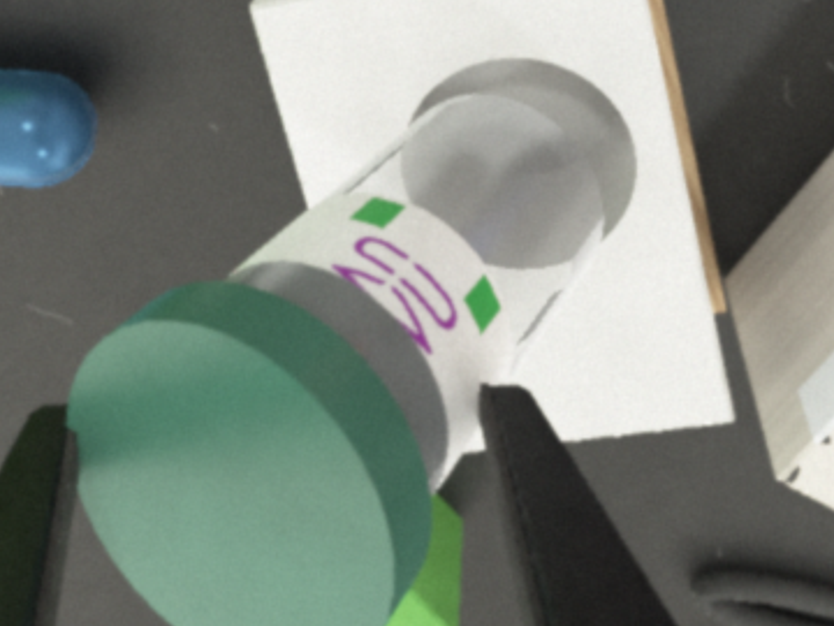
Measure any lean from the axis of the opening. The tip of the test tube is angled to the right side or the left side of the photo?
It is angled to the right side.

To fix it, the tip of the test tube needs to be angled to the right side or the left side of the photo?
It needs to be angled to the left side.

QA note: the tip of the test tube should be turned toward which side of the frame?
Left

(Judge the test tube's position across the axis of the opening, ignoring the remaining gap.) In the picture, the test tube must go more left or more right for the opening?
More right

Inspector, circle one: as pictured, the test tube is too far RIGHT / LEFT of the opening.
Left

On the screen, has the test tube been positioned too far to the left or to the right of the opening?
It has been positioned too far to the left.
